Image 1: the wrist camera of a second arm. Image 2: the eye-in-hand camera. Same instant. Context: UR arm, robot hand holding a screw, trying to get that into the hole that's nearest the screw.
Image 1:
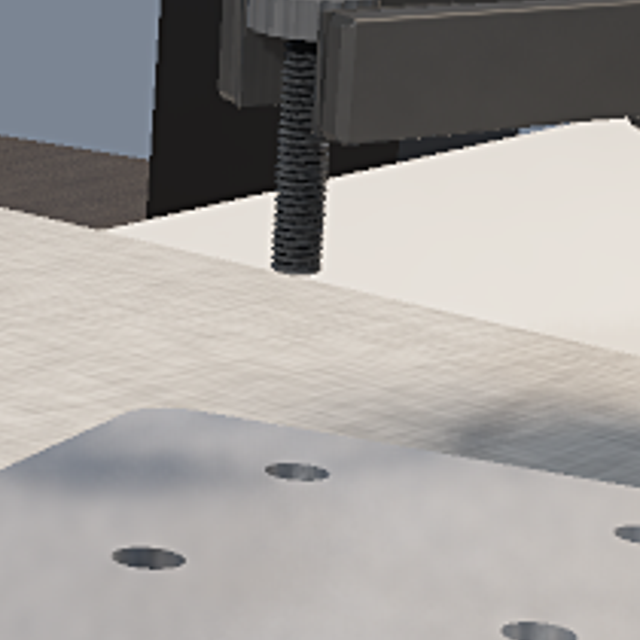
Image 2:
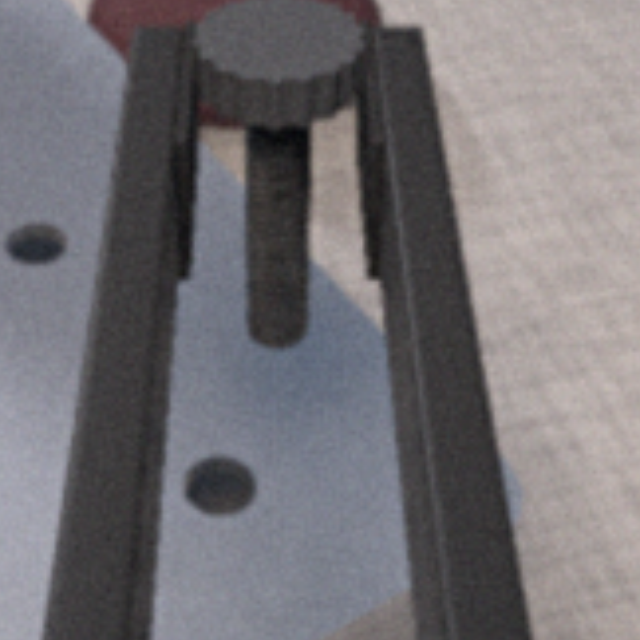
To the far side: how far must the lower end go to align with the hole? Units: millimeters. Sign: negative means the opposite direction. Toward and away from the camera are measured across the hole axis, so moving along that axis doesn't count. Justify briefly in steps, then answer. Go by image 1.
Image 1: lower end at x=295, y=269, hole at x=297, y=472
Image 2: lower end at x=277, y=329, hole at x=219, y=485
Let g be the gap along the axis, d the offset away from image 1's camera, and s the offset to the right in image 1
s ≈ -2.1 mm
In image 1 it looks 22.9 mm out along the axis: 0.97 g + 0.26 d = 22.9
In image 2 it looks 4.4 mm across the axis (right is positive): 0.82 d - 0.57 s = 4.4
Solving: g = 22.6 mm, d = 3.9 mm
Answer: -3.9

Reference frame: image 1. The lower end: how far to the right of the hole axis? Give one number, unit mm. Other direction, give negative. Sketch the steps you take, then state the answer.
Lower end at x=295, y=269, hole at x=297, y=472
Gap along the axis ≈ 22.7 mm
Pushed straight in, it lands at x=279, y=461
Its miss has a component of 18.4 px left
Scale that way ≈ 8.67 px/mm
Offset = 18.4 / 8.67 = 2.1 mm
Answer: -2.1

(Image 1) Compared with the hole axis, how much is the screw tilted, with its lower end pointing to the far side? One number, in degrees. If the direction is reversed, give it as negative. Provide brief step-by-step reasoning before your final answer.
If it were straight, the screw would be seen about 79° from end-on
It's seen about 74° from end-on
Its back end leans 79 - 74 = 5° to the near side, so its lower end points to the far side
Answer: 5
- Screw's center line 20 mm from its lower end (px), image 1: x=307, y=94
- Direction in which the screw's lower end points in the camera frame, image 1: [-0.07, 0.92, 0.38]
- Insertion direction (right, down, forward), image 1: [-0.09, 0.95, 0.30]
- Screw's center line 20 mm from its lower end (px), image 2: x=278, y=152
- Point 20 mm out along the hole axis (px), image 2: x=229, y=343
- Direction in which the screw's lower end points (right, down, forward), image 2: [0.00, 0.88, 0.48]
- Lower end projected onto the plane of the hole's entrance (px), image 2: x=263, y=492

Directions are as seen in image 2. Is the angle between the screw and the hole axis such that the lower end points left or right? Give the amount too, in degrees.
Right, 4°

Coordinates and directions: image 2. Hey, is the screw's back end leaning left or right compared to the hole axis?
Left

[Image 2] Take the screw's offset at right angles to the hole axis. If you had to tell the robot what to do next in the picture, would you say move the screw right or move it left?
I'd say move it left.

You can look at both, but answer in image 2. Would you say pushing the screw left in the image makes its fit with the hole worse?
No
